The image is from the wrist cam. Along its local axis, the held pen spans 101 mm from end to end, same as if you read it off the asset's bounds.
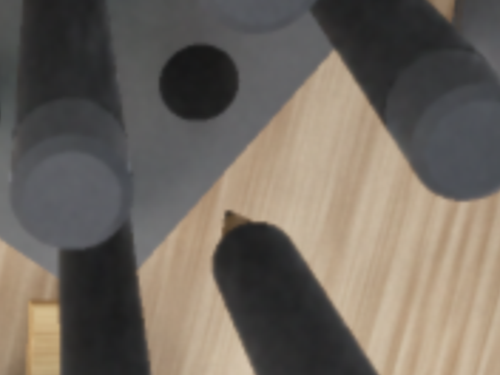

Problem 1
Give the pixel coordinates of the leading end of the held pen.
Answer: (228, 213)
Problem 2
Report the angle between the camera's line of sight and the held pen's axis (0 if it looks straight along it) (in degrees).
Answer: 19°
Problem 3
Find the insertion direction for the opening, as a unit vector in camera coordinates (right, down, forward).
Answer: [-0.02, -0.49, 0.87]
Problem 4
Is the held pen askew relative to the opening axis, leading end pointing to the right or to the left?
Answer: left
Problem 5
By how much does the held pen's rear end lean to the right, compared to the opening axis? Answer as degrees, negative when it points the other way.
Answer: +4
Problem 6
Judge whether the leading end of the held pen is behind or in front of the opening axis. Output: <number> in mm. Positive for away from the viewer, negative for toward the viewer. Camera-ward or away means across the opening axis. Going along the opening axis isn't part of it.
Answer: +12.9
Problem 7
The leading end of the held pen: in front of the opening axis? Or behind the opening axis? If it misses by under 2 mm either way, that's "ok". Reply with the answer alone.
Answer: behind
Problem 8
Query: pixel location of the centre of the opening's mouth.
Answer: (199, 83)
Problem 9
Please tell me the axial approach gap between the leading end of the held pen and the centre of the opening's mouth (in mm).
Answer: 12.2 mm
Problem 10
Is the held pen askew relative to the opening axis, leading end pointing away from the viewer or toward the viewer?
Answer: away
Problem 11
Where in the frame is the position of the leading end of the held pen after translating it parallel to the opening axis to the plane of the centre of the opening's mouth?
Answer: (217, 175)
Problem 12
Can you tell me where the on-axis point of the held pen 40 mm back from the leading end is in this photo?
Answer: (294, 338)
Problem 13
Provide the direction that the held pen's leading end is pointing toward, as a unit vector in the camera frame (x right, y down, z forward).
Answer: [-0.04, -0.37, 0.93]
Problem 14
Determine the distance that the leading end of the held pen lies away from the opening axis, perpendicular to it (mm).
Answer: 12.9 mm
